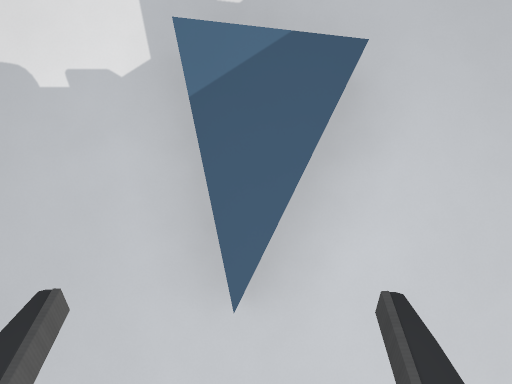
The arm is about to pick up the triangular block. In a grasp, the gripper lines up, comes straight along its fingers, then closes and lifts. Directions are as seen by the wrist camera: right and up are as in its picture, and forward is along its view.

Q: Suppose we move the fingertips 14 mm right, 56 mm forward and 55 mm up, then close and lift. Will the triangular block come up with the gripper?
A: Yes.

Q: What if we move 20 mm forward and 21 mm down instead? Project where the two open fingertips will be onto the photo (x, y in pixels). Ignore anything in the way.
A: [97, 345] and [357, 347]

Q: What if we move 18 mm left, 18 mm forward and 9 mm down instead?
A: [37, 309] and [301, 311]

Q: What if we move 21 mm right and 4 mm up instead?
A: [143, 283] and [454, 285]

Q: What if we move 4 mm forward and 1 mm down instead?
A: [73, 297] and [373, 299]
